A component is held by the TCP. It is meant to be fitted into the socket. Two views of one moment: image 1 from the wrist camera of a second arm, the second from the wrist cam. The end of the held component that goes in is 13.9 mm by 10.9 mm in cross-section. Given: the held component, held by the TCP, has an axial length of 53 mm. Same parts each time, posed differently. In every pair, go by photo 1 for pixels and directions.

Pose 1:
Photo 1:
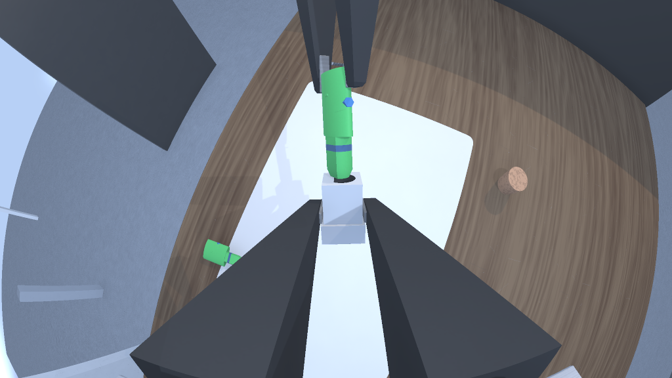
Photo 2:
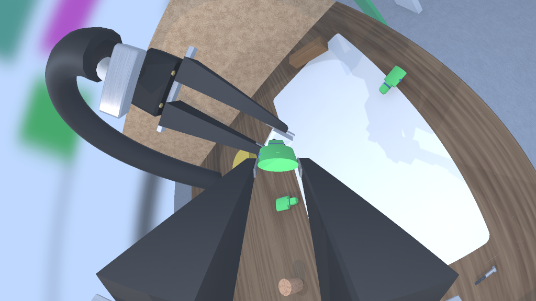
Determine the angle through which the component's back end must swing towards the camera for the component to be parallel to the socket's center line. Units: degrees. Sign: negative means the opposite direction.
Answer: 7
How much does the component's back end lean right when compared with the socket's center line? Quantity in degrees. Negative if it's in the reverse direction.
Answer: -1
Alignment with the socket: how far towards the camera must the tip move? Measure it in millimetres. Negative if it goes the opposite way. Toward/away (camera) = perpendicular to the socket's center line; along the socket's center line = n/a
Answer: -2
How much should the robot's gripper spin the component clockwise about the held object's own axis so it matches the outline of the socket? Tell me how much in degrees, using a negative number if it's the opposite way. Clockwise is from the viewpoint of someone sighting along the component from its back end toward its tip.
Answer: 27
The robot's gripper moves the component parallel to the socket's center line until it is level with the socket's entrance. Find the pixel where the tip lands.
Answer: [339, 179]
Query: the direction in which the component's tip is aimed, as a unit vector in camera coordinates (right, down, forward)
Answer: [0.04, 0.97, 0.26]

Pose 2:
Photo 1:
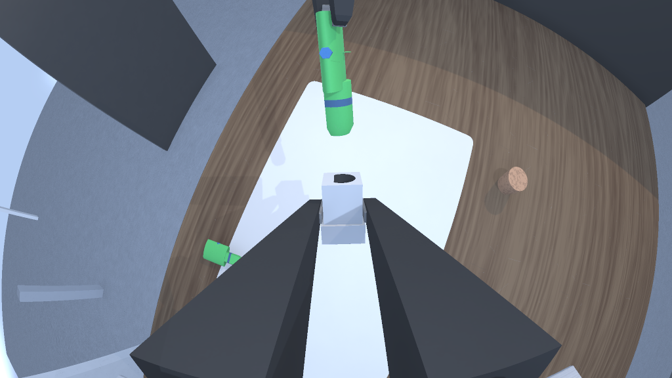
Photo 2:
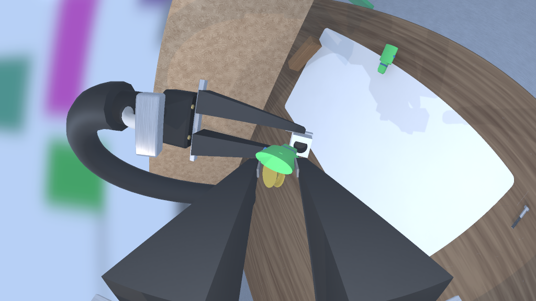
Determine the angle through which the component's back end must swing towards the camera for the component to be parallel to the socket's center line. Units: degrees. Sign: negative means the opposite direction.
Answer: -9
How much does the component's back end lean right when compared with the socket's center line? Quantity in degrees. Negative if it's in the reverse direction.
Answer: -2
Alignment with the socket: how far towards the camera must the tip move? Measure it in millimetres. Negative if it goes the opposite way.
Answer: -9
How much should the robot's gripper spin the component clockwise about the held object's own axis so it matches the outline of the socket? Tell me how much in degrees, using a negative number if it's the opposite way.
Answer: -10
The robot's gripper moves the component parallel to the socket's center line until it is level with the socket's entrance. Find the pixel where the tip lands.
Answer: [340, 184]
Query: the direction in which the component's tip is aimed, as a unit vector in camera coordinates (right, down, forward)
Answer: [0.08, 0.86, 0.51]

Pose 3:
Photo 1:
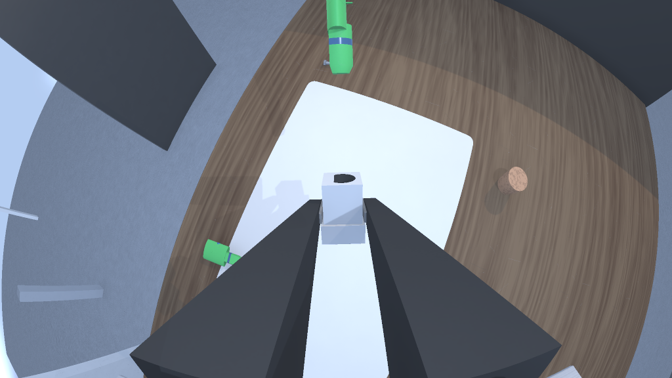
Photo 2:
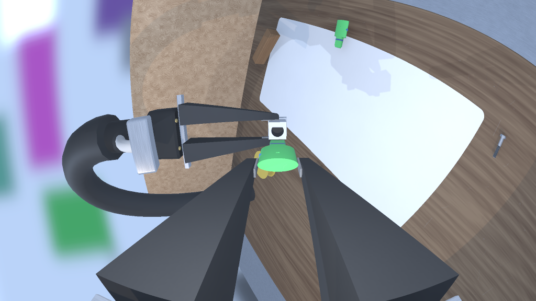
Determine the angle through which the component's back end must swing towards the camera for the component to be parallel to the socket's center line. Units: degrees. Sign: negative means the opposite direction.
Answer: 0
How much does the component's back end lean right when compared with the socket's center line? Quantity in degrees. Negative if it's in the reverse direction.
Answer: 0
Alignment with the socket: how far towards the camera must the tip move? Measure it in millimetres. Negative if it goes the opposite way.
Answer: 0
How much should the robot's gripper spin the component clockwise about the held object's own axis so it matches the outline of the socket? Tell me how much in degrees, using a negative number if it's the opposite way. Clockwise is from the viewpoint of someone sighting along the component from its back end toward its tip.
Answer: 0
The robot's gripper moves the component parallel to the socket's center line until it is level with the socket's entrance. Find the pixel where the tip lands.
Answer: [341, 178]
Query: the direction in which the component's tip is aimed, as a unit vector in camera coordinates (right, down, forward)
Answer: [0.03, 0.93, 0.37]

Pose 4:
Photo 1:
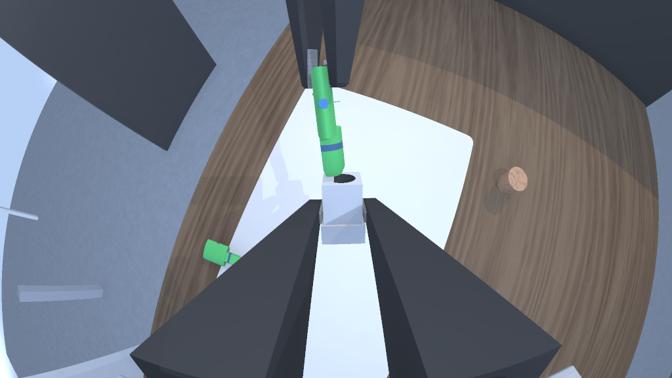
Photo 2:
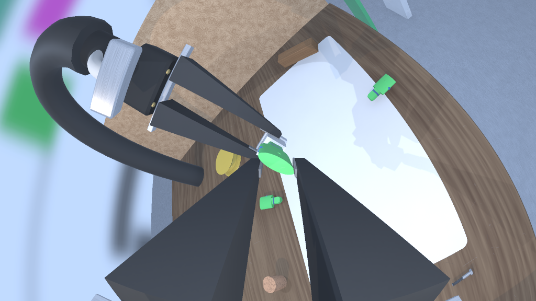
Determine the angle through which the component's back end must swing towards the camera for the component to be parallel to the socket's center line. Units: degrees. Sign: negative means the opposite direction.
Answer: 0
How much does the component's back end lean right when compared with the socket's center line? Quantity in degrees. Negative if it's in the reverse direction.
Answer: -4
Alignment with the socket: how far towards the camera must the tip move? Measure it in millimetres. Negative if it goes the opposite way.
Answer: 0
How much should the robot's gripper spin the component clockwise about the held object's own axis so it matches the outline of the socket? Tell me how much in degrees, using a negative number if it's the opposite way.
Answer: 2
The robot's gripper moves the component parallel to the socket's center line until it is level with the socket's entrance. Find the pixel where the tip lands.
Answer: [332, 178]
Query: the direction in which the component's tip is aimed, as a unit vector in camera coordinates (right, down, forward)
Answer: [0.10, 0.92, 0.37]

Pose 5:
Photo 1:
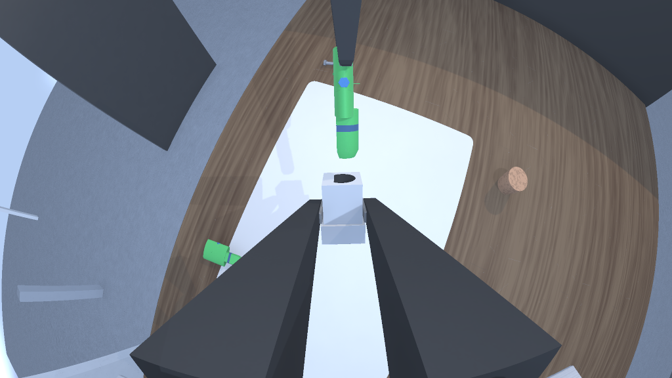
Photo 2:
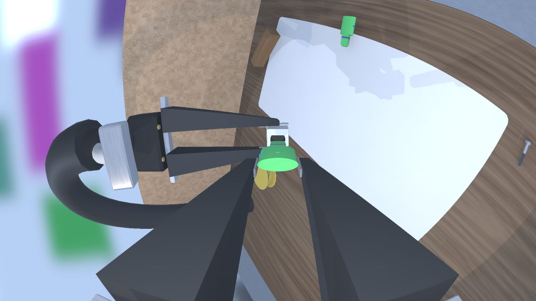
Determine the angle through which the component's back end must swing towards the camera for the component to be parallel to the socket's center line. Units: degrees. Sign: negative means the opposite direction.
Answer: 0
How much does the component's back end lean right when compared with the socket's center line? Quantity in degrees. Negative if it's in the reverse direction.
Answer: 0
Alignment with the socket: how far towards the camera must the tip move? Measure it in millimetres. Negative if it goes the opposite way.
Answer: 0
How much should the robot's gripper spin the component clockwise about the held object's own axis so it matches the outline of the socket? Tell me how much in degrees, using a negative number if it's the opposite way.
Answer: 0
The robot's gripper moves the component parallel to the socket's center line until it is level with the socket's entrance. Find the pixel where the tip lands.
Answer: [345, 178]
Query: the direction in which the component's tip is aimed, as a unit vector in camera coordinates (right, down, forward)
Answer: [0.03, 0.93, 0.38]

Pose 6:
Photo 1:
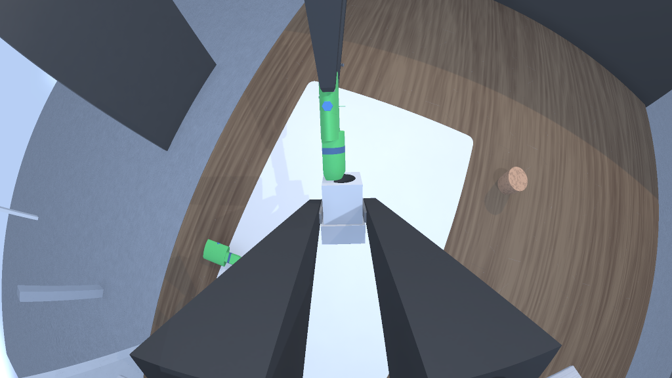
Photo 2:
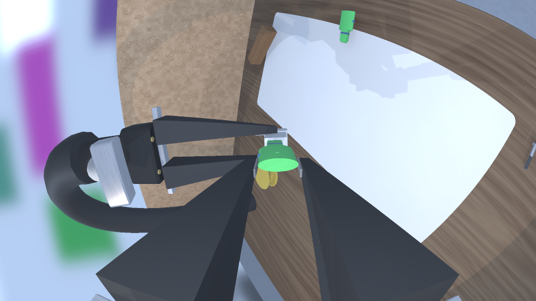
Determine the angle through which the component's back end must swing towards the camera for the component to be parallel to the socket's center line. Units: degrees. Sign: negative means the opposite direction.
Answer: 3
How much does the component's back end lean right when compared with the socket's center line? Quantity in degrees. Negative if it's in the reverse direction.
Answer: 0
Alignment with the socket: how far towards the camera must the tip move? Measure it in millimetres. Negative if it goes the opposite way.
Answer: -1
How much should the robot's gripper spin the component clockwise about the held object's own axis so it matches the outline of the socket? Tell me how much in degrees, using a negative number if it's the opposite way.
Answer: -2
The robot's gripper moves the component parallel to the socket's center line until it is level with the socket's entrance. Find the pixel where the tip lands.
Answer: [332, 179]
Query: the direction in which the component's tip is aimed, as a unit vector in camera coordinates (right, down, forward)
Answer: [0.03, 0.95, 0.31]
